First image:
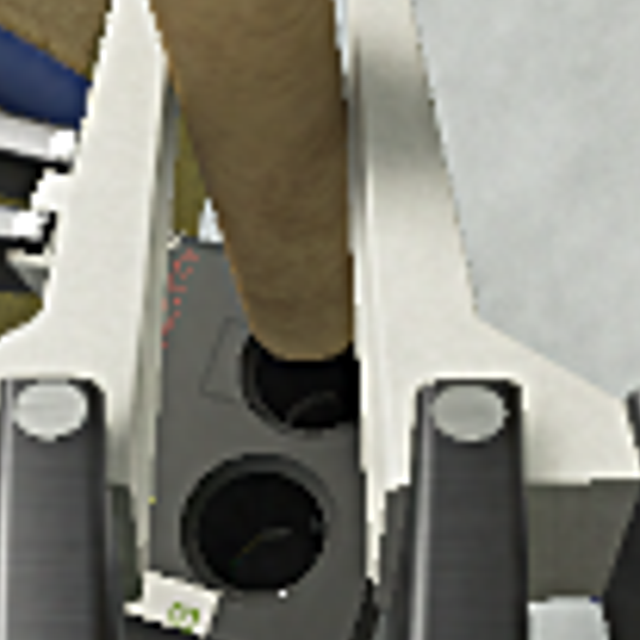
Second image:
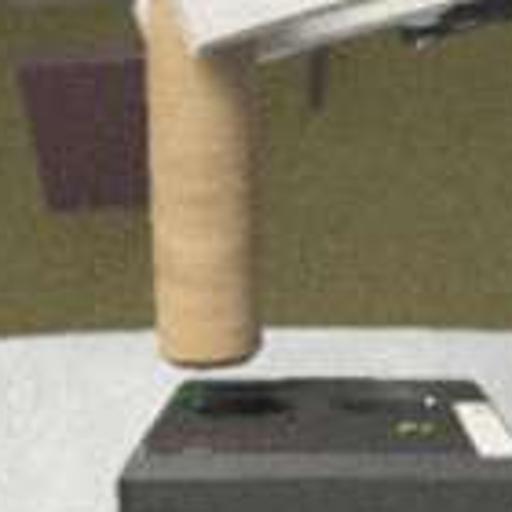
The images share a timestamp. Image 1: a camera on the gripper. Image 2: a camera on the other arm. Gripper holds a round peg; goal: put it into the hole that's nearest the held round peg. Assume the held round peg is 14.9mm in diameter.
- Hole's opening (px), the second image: [247, 400]
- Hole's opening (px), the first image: [315, 367]
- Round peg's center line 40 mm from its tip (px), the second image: [203, 82]
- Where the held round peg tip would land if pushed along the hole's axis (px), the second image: [213, 403]
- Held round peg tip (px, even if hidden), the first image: [308, 309]
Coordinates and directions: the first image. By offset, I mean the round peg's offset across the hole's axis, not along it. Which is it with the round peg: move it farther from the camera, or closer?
Move it closer to the camera, 5.1 mm.
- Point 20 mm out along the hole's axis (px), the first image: [300, 303]
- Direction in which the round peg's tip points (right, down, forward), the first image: [0.12, 0.56, 0.82]
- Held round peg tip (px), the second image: [211, 361]
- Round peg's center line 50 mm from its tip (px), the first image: [261, 90]
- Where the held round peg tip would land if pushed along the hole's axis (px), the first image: [312, 328]
